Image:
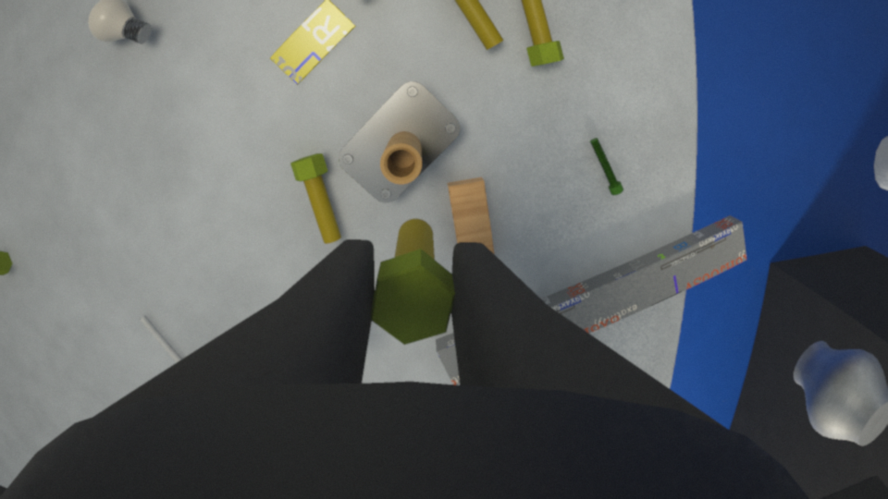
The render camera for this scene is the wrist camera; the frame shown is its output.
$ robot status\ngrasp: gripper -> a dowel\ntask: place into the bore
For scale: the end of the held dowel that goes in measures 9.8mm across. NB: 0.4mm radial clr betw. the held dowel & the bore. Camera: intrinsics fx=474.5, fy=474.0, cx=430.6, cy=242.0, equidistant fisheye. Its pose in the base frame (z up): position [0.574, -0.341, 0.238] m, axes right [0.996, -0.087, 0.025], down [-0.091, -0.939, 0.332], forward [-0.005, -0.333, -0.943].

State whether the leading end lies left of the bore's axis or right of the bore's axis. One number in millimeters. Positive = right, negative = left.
5.8
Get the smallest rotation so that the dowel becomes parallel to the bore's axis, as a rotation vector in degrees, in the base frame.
[1, 1, 0]
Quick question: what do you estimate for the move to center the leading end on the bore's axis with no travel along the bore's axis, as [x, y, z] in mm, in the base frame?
[-4.8, 11.9, 0.0]
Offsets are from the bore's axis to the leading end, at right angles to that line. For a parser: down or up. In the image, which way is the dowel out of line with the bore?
down
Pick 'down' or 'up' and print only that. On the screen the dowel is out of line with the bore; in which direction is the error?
down
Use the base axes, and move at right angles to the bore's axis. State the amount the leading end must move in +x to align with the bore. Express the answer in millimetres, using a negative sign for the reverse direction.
-4.8
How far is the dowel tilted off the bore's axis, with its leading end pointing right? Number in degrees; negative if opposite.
1
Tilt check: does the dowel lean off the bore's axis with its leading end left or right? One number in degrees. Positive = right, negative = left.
1
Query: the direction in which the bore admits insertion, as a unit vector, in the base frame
[0.00, 0.00, -1.00]
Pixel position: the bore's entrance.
(400, 164)
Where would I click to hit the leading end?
(415, 235)
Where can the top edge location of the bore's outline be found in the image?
(400, 150)
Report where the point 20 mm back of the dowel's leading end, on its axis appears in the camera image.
(414, 261)
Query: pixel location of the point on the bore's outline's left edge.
(386, 164)
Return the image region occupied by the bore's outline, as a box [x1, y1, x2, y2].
[386, 150, 414, 177]
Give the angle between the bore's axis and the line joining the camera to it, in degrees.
10
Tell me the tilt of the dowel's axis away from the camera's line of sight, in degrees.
18
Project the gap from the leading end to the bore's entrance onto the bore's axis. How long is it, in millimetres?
Hard to tell from nearly end-on: probably 41 to 59 mm. A look from the side would settle it.
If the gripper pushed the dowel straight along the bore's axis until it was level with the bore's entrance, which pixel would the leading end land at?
(416, 193)
